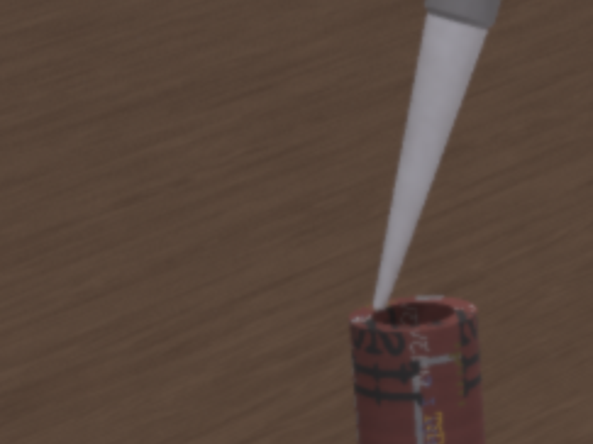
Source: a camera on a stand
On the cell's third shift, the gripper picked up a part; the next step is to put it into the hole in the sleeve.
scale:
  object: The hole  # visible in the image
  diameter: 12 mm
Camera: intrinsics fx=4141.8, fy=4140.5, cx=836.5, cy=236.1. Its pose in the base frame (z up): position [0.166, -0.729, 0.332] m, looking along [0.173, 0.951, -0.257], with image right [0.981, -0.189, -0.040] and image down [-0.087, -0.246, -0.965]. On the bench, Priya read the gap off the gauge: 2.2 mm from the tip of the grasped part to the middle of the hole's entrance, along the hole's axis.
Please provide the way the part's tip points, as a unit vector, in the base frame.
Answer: [-0.34, -0.14, -0.93]

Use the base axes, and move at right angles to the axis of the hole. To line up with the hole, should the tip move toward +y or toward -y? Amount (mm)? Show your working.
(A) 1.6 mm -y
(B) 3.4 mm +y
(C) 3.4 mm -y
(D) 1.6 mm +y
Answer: Move to the right ≈ 4.7 mm, along [1.00, -0.07, 0.00]
Move further from the camera ≈ 3.7 mm, along [0.07, 1.00, 0.00]
y: 4.7 × -0.07 + 3.7 × 1.0 = 3.4 mm
So: B

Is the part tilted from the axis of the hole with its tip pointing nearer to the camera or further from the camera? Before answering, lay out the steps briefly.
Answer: If it were straight, the part would be seen about 74° from end-on
It's seen about 85° from end-on
Its top leans 85 - 74 = 11° further from the camera, so its tip points nearer to the camera
So: Nearer

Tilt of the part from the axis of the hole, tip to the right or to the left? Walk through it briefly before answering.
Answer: Tip at (378, 307)
30 mm back along its center line: (435, 102)
If it were straight, that would be at (364, 100)
The difference has a component of 71.0 px to the right
At about 7.21 px/mm, that's 71.0 / 7.21 = 9.8 mm
Its top leans asin(9.8 / 30) = 19° that way, so its tip points to the left
So: Left

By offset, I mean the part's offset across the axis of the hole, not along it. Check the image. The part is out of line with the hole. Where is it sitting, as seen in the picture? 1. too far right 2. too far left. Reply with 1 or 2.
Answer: 2

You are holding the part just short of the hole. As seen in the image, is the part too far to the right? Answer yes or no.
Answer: No

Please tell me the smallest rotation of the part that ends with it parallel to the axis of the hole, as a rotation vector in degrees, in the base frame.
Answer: [8, -20, 0]

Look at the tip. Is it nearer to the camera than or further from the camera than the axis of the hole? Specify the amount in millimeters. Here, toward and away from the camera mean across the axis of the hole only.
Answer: Nearer, 3.7 mm
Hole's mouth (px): (413, 313)
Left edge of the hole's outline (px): (370, 316)
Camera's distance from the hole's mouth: 59.0 cm
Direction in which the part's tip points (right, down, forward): [-0.27, 0.96, 0.05]
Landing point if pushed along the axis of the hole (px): (379, 323)
